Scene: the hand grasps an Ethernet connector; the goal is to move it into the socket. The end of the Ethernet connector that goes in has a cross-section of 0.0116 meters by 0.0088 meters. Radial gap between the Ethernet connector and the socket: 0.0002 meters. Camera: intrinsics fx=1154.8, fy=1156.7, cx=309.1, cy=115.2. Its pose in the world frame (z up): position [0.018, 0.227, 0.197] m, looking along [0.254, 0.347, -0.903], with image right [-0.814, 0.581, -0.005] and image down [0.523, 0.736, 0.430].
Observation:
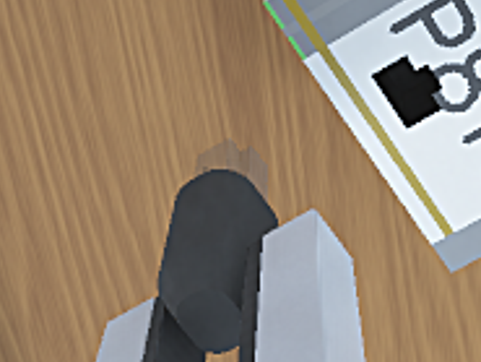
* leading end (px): (233, 171)
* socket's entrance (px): (406, 92)
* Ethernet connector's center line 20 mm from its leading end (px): (225, 232)
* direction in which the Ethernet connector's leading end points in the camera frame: [0.01, -0.43, 0.90]
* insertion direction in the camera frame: [0.01, -0.43, 0.90]
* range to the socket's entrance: 19.6 cm
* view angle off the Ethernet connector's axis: 28 deg
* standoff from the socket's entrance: 4 mm
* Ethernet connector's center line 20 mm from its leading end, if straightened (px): (225, 232)
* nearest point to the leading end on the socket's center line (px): (408, 103)
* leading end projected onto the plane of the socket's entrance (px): (235, 159)
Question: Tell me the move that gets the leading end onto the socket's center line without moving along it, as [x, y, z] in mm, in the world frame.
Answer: [-31.3, 6.7, 0.0]
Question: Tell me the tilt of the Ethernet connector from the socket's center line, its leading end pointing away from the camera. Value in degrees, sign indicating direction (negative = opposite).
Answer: 0
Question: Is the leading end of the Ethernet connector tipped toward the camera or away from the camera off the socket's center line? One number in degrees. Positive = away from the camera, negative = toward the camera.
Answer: 0
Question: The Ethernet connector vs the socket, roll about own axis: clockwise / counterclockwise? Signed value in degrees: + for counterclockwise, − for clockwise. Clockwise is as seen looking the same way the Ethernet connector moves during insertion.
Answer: 0
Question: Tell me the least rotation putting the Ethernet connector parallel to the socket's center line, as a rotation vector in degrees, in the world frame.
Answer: [0, 0, 0]
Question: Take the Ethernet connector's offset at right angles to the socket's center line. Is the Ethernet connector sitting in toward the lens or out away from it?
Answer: out
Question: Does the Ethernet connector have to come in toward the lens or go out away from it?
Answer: in
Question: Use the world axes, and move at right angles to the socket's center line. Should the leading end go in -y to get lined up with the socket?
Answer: no
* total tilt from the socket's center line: 0 deg
